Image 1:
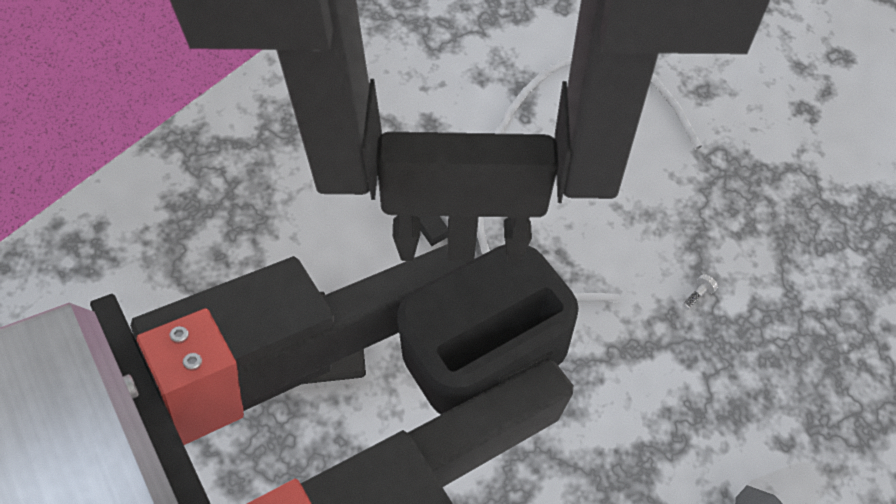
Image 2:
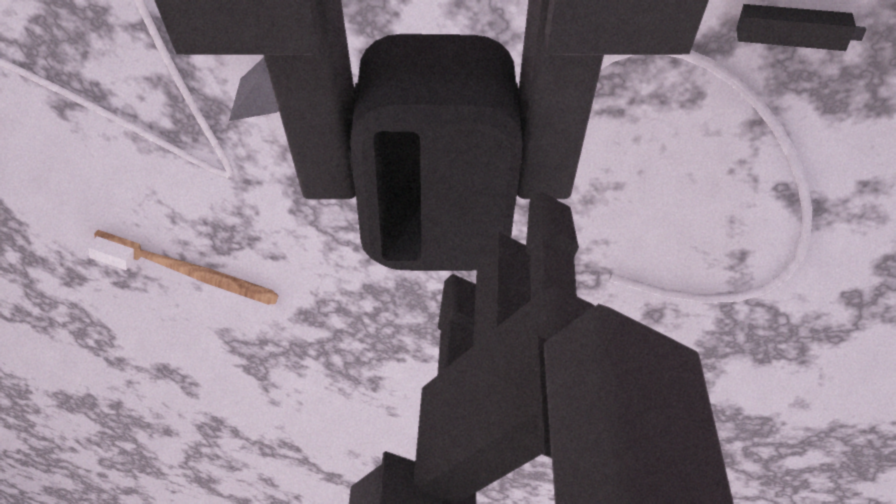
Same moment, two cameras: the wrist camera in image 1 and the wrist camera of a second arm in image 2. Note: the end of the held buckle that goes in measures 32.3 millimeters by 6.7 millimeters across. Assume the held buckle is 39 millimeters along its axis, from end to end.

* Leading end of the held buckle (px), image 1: (460, 249)
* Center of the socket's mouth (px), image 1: (501, 328)
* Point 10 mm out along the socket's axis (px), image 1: (503, 307)
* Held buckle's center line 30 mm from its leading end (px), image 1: (465, 176)
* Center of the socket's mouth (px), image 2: (399, 202)
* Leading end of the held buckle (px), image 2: (503, 247)
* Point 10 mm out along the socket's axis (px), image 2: (397, 243)
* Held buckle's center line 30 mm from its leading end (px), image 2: (502, 399)
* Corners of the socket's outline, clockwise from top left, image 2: (372, 131), (420, 131), (421, 261), (382, 260)
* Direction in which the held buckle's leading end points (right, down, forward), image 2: [0.06, -0.76, 0.65]
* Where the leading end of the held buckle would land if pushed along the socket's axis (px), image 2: (500, 202)
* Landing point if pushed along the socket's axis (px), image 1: (460, 273)

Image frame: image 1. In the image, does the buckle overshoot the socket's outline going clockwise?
Yes.

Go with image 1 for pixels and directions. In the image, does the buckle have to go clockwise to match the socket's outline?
No.

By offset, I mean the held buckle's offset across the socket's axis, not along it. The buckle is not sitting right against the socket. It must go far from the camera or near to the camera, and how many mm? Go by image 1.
Near to the camera, by 15.0 mm.

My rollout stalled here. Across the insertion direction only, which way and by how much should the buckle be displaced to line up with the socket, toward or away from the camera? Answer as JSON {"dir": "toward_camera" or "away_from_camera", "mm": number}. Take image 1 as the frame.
{"dir": "toward_camera", "mm": 15.0}

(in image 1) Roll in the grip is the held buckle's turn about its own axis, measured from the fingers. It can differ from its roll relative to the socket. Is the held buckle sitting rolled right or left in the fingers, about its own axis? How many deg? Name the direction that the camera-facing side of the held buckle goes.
Right, 2 degrees

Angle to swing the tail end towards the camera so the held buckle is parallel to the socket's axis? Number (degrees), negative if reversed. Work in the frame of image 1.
-3

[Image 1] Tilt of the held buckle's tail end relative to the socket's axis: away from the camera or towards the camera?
Towards

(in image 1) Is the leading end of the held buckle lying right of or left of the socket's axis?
Left

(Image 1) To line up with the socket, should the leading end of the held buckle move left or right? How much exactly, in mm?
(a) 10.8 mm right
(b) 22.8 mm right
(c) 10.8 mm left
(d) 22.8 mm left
a

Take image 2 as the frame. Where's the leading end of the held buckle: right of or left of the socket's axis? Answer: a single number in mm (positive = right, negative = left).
18.5

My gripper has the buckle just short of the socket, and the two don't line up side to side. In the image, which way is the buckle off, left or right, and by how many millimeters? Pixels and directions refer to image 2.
Right, 18.5 mm

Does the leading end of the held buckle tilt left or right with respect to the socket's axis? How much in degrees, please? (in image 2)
Right, 3 degrees
